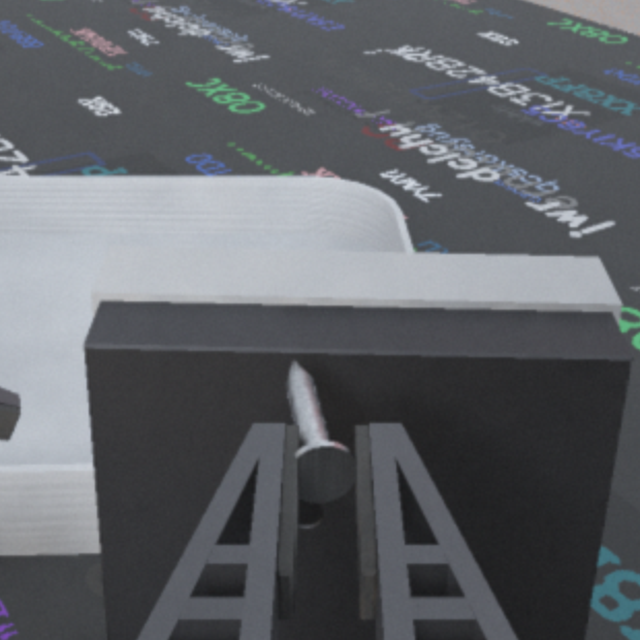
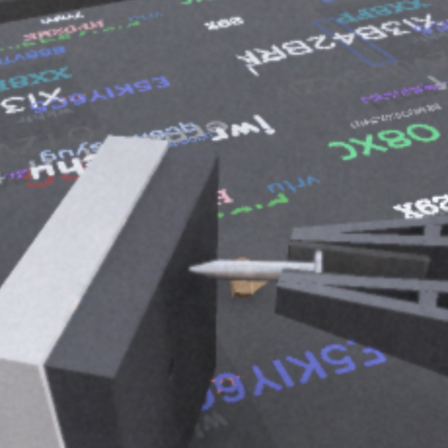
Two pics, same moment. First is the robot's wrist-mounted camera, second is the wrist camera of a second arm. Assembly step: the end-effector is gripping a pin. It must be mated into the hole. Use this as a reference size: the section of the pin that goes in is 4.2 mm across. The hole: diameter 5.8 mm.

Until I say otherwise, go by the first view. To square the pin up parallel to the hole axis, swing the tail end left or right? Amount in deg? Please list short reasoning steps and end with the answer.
Tip at [294, 362]
20 mm back along its center line: [314, 441]
If it were straight, that would be at [290, 441]
The difference has a component of 23.8 px right
At about 7.32 px/mm, that's 23.8 / 7.32 = 3.3 mm
Its tail end leans asin(3.3 / 20) = 9° that way, so its tip points left
Answer: left, 9 degrees
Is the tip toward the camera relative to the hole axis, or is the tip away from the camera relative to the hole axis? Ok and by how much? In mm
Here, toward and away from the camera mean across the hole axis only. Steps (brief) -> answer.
The first view: tip at [294, 362], hole at [306, 513]
The second view: tip at [189, 269], hole at [171, 368]
Let g be the gap along the axis, d the offset away from the first view's camera, and s the offset to the right in the first view
s ≈ -2.8 mm
In the first view it looks -22.4 mm out along the axis: 0.64 g + 0.77 d + 0.01 s = -22.4
In the second view it looks 0.1 mm out along the axis: 0.97 g + 0.16 d + 0.16 s = 0.1
Solving: g = 6.2 mm, d = -34.2 mm
Answer: toward, 34.2 mm
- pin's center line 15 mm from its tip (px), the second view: [259, 271]
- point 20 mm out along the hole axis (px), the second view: [247, 381]
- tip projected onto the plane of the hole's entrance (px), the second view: [162, 265]
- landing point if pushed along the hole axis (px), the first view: [295, 341]
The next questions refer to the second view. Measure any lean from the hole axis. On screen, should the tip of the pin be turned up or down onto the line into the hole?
up
